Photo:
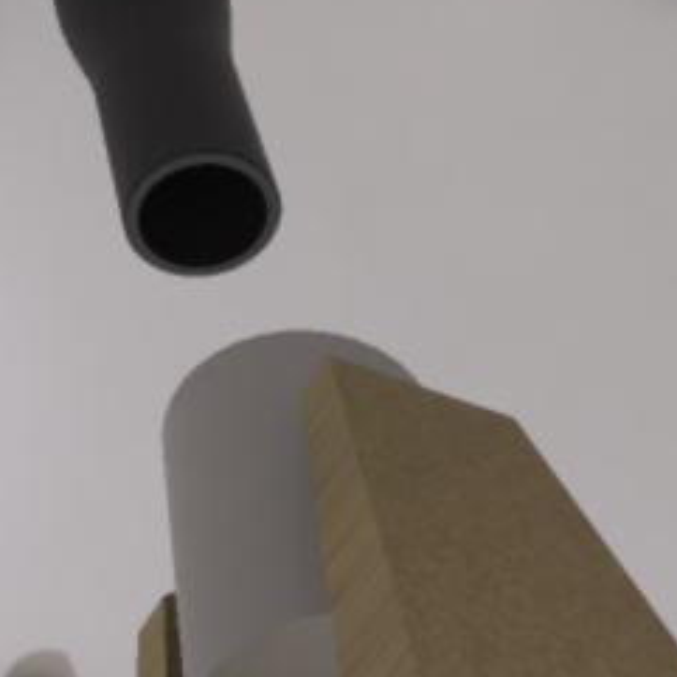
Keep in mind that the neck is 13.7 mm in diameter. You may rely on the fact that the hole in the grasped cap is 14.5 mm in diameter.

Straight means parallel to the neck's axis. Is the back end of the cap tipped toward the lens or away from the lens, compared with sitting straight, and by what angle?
Toward the lens, 4.3°
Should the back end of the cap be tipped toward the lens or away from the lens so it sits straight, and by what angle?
Away from the lens, 4.3°
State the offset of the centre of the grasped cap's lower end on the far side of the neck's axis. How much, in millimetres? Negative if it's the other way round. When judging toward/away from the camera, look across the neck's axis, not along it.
-3
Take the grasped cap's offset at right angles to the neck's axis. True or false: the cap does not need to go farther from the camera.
False
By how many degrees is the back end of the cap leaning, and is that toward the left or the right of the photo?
4.6°, toward the left.
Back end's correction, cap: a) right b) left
a
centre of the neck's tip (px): (202, 216)
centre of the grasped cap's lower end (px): (298, 437)
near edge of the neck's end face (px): (184, 154)
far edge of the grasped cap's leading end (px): (327, 540)
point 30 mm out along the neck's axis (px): (282, 500)
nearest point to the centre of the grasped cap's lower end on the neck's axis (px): (275, 475)
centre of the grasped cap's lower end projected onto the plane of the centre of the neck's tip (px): (220, 182)
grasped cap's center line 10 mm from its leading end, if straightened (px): (334, 557)
